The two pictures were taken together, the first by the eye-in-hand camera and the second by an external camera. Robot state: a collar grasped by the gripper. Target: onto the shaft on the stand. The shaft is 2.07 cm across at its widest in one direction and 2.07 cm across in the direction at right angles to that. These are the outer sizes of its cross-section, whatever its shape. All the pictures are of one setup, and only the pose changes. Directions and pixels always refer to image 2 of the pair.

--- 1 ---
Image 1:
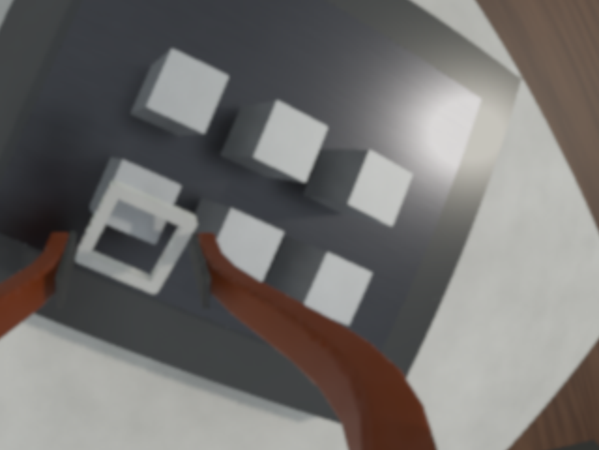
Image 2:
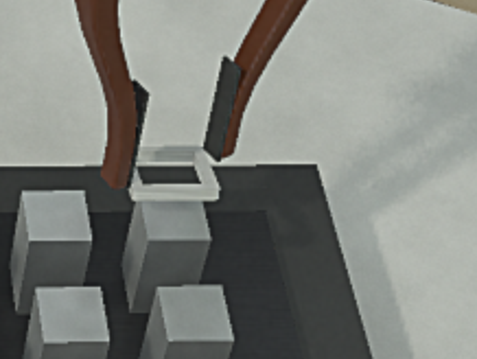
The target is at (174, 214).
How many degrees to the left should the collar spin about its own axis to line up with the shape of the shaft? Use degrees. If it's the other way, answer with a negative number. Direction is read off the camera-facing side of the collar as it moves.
-1
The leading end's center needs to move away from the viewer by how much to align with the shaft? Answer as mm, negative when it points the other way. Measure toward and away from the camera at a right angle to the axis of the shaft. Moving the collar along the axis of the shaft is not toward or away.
-8
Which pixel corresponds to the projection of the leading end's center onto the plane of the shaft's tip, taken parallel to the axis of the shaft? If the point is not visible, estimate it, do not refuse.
(164, 191)

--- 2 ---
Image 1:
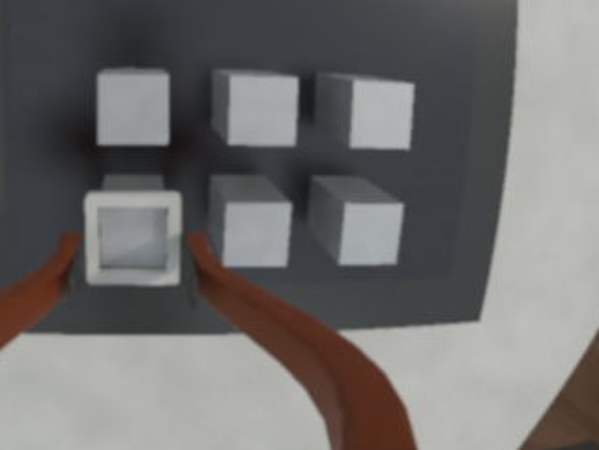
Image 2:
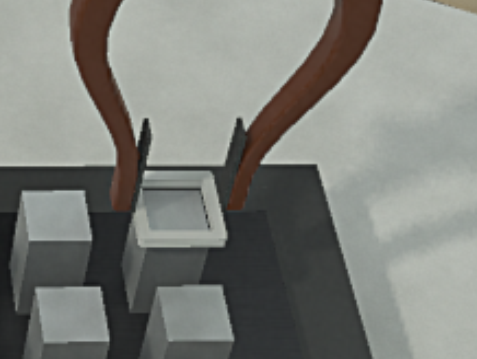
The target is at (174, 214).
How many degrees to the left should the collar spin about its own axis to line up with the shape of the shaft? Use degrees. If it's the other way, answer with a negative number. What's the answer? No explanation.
0
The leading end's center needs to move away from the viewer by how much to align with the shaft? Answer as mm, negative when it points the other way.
0
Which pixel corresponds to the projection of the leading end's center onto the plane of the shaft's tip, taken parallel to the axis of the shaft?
(174, 214)

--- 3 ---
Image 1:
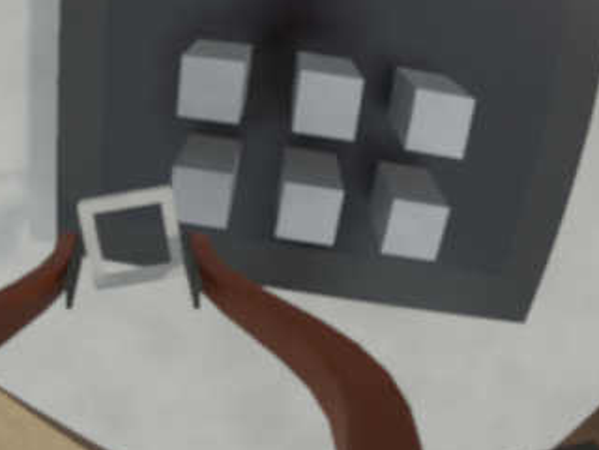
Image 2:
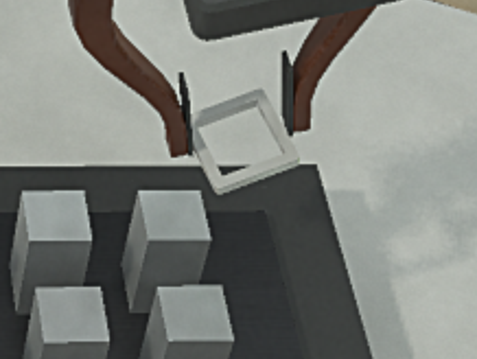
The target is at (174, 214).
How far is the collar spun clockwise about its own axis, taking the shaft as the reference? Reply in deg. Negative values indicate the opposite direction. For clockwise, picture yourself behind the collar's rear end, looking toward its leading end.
-14
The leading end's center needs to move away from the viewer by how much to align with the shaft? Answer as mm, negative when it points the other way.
-8
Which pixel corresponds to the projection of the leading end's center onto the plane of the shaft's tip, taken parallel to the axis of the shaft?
(221, 209)

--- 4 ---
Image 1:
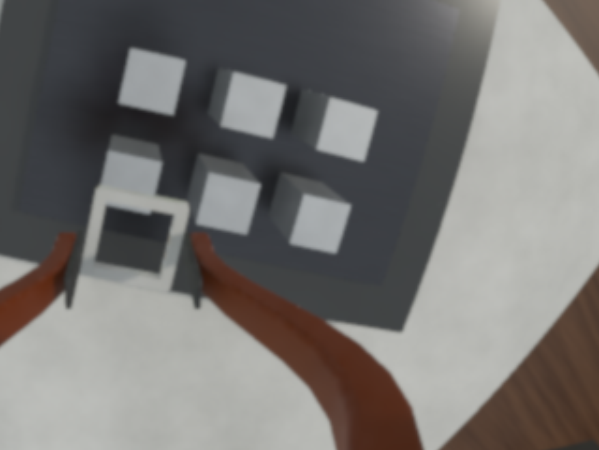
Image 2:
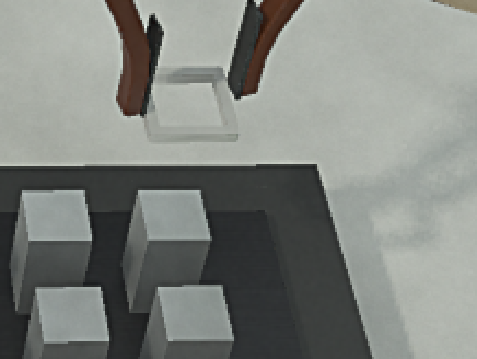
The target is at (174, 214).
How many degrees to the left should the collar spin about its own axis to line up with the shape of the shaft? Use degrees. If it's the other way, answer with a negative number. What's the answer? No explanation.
1
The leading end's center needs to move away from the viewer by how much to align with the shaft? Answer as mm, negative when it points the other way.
-4
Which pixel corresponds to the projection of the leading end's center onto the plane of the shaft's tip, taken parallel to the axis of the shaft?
(162, 201)

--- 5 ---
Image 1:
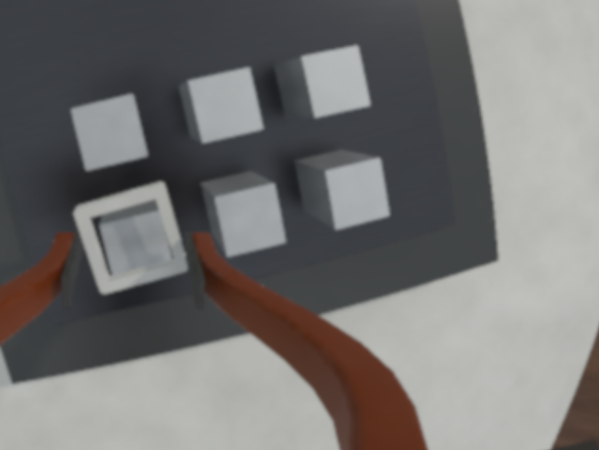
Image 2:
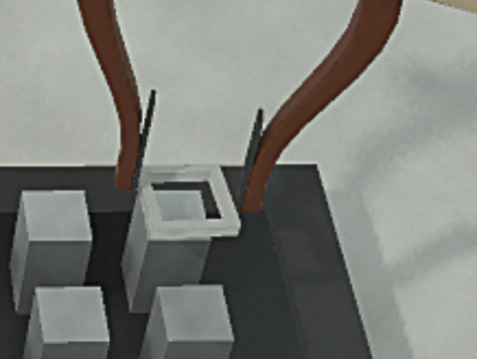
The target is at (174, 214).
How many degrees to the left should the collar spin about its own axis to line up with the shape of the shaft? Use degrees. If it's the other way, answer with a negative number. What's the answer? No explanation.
3
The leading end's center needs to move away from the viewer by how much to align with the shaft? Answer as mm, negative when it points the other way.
6
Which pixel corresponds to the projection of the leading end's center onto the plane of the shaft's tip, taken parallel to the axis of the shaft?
(178, 230)

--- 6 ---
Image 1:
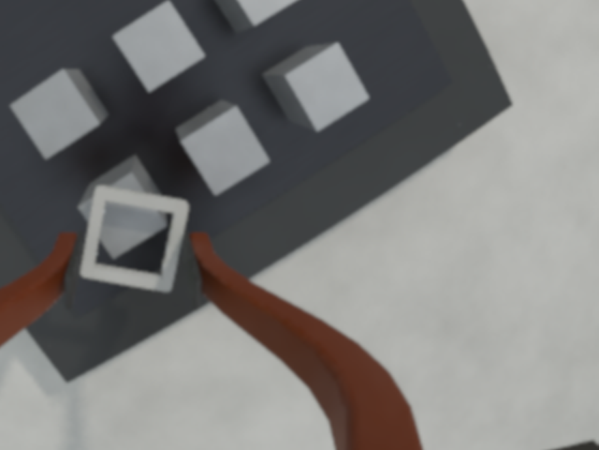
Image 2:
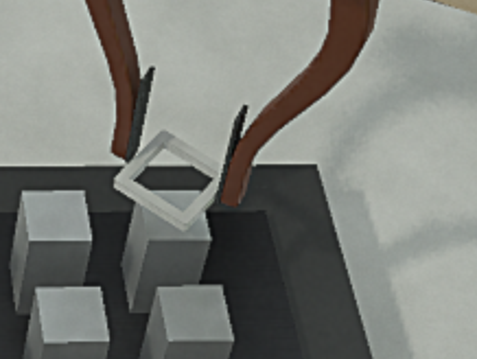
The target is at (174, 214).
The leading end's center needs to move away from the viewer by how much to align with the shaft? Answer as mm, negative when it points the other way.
-5
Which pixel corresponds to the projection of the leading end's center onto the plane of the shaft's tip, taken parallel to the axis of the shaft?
(168, 200)
